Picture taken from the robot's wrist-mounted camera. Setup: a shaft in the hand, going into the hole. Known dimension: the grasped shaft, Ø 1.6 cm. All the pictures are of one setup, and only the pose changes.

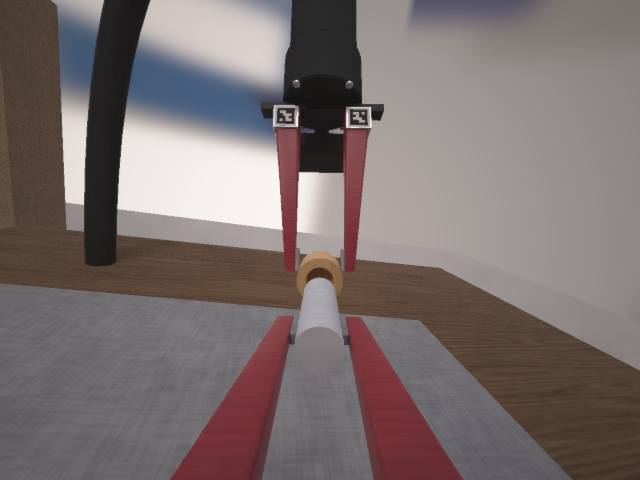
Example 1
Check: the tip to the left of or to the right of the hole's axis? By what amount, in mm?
0.0 mm

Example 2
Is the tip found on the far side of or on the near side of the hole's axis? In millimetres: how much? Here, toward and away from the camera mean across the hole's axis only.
0.0 mm

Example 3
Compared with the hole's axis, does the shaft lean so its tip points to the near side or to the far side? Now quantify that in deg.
0°
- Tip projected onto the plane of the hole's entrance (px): [319, 281]
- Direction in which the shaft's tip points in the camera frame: [0.00, -0.15, 0.99]

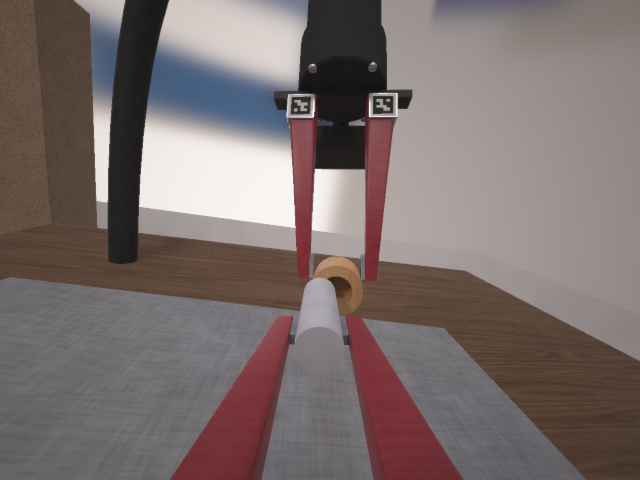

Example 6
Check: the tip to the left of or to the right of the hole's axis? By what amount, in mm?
8.4 mm left

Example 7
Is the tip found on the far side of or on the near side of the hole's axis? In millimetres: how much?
1.2 mm to the far side

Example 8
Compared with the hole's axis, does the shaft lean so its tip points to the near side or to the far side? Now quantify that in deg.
1° to the far side
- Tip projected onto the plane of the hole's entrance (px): [319, 291]
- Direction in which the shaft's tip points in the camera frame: [0.00, -0.15, 0.99]

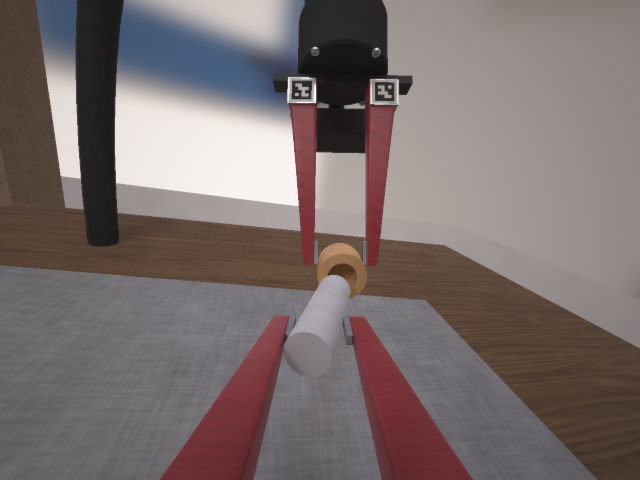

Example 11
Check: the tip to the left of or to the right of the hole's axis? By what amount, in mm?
5.0 mm left

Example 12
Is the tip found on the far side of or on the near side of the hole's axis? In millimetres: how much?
0.9 mm to the far side

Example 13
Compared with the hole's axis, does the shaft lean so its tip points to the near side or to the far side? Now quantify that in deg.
4° to the far side
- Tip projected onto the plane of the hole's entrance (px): [333, 280]
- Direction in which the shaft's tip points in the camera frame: [0.22, -0.22, 0.95]

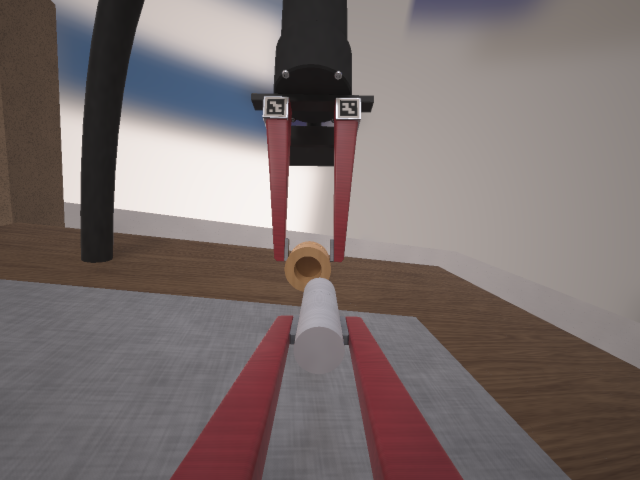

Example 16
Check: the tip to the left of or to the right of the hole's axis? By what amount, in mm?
7.6 mm right

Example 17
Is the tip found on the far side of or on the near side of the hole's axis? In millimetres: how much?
5.7 mm to the far side

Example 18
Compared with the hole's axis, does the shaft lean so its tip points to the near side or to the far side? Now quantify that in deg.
0°
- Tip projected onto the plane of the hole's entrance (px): [319, 280]
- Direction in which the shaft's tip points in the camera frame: [0.00, -0.15, 0.99]

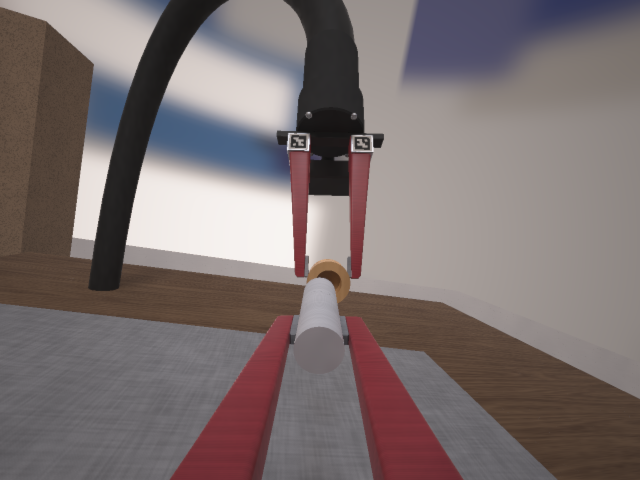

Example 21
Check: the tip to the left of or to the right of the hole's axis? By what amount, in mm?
5.4 mm left

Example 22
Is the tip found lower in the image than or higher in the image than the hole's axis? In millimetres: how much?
0.0 mm

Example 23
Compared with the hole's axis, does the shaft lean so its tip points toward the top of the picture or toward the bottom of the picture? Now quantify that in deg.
9° up
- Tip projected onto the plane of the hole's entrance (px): [319, 283]
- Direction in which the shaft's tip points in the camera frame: [0.00, -0.15, 0.99]

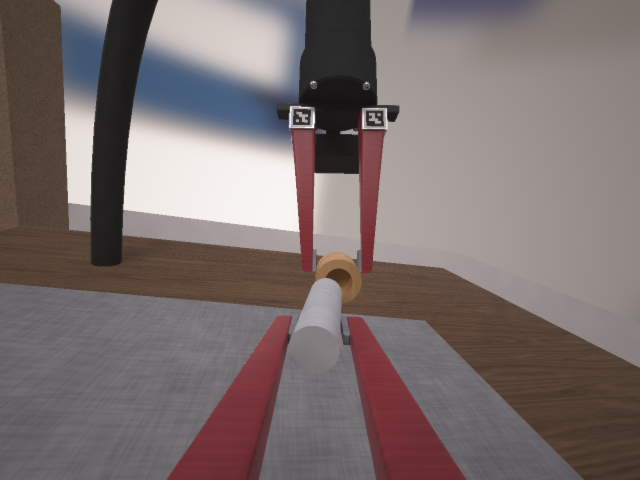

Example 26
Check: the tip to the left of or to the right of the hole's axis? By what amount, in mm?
7.6 mm left

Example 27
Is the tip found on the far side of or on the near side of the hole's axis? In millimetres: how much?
1.6 mm to the near side

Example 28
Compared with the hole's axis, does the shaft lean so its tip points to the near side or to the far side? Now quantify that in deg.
1° to the far side
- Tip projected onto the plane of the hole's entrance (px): [325, 281]
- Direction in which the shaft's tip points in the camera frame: [0.10, -0.14, 0.99]

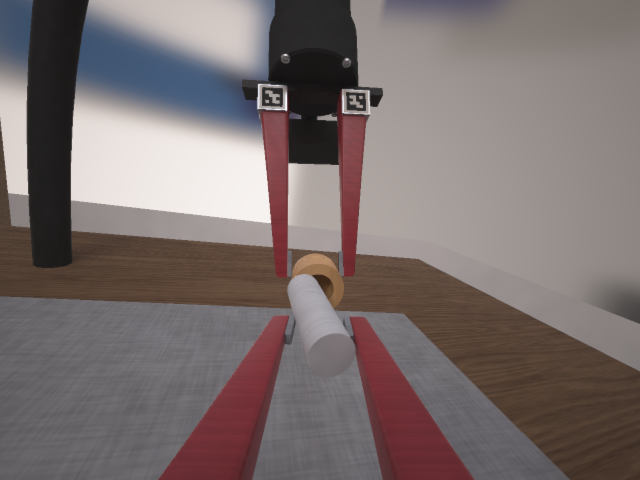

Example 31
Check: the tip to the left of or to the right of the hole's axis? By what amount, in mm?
7.4 mm left

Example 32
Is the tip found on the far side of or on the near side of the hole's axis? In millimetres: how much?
2.1 mm to the near side

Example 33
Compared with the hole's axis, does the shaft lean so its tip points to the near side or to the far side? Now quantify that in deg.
4° to the near side
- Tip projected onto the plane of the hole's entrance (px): [302, 287]
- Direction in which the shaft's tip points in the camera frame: [-0.25, -0.24, 0.94]

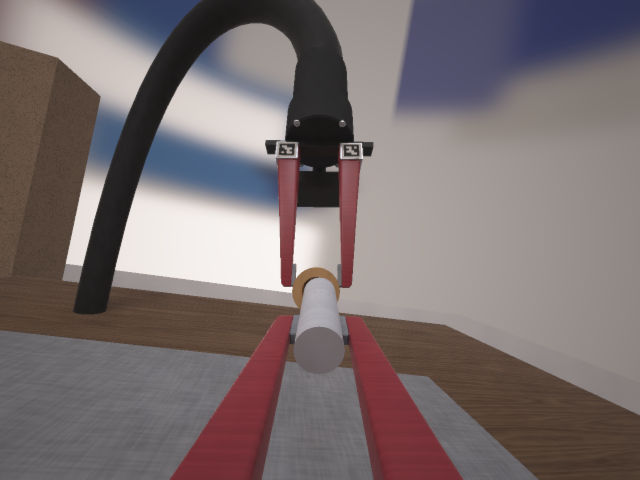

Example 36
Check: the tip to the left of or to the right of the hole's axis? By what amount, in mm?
2.1 mm right

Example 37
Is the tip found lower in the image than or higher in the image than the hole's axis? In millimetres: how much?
0.8 mm higher

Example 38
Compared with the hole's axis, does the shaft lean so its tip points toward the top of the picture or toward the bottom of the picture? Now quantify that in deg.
14° up
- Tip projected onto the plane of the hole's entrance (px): [319, 289]
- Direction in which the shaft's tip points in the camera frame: [0.00, -0.15, 0.99]
